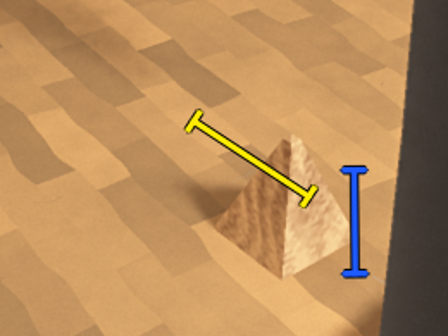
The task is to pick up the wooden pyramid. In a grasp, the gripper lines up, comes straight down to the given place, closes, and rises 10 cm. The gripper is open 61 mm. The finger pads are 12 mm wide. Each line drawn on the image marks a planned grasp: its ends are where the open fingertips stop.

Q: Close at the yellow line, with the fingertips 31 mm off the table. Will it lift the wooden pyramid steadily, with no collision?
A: Yes
